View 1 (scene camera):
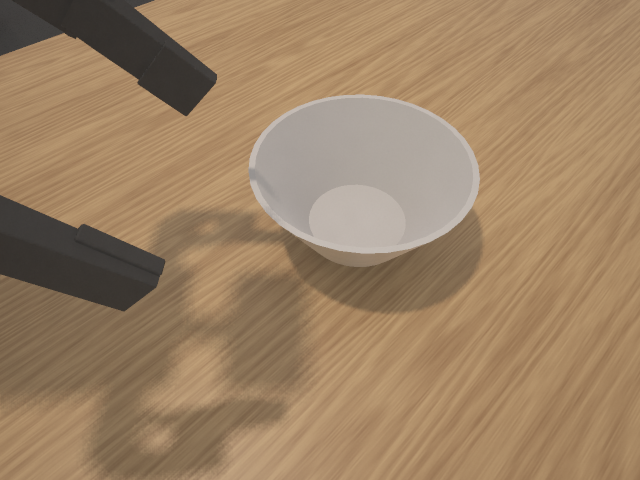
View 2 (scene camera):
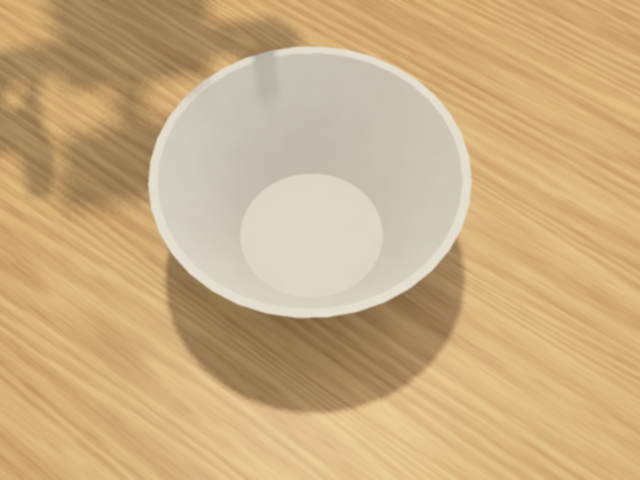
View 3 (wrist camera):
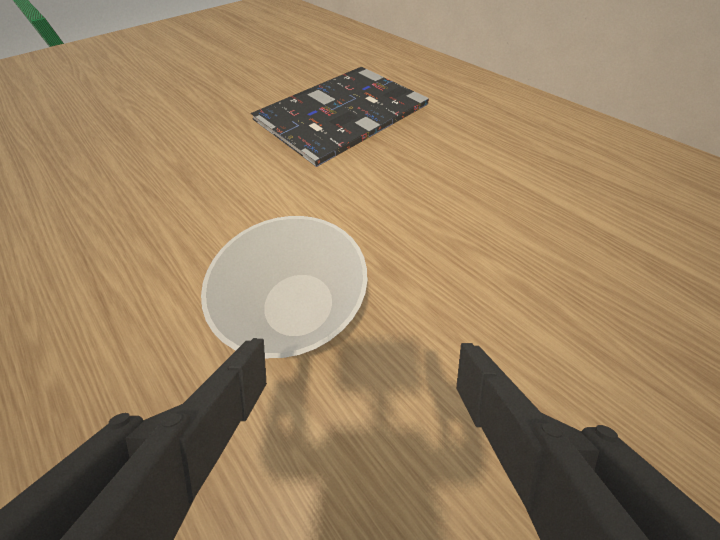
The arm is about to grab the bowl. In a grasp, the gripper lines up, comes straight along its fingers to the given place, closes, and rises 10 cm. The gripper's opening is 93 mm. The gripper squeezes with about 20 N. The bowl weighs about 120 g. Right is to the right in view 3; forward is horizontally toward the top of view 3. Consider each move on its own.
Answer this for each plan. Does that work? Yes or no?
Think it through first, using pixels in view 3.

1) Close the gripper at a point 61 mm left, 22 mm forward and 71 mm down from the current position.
Open fingertips: (218, 355) and (342, 357)
Their height above the table: 32 mm
Way in: clear.
The fingers overlap it by 20 mm from their tips.
They meet a corner or a slope.
That's too steep for friction to hold.
Answer: No

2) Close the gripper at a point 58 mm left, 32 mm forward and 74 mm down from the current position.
Open fingertips: (225, 343) and (345, 345)
Their height above the table: 29 mm
Way in: clear.
The fingers overlap it by 30 mm from their tips.
They meet a corner or a slope.
That's too steep for friction to hold.
Answer: No
